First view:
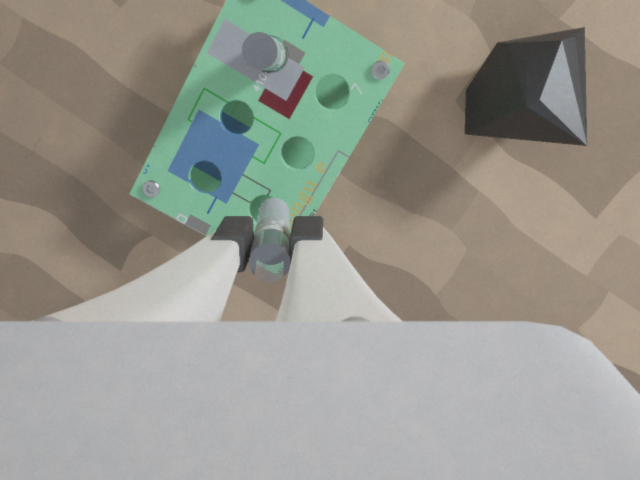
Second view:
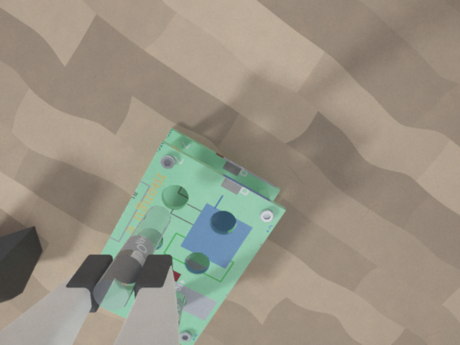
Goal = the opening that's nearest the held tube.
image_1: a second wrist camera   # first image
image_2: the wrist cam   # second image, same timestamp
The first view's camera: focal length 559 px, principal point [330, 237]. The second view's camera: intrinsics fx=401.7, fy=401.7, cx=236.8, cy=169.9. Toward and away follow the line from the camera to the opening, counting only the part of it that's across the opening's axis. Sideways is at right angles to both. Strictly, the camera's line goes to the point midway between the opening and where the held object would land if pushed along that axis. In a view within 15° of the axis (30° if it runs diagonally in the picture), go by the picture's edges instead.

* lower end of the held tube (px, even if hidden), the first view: [274, 211]
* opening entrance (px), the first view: [264, 211]
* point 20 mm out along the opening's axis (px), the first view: [256, 227]
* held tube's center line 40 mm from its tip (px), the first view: [270, 252]
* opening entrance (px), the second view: [175, 197]
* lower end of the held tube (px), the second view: [159, 216]
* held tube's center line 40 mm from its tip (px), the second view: [121, 278]
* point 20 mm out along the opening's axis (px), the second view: [166, 220]
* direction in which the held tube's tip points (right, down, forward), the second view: [0.08, -0.32, 0.94]
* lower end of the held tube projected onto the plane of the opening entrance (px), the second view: [164, 203]
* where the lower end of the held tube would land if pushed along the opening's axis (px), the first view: [277, 203]
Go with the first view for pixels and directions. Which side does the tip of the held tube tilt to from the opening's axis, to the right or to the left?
left
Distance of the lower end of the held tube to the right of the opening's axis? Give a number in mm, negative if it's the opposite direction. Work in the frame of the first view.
4.3
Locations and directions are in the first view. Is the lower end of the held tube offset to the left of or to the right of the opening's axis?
right
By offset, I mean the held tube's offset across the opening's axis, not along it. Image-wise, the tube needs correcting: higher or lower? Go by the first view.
Lower
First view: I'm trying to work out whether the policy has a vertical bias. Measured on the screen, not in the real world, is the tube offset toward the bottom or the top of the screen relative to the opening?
Top
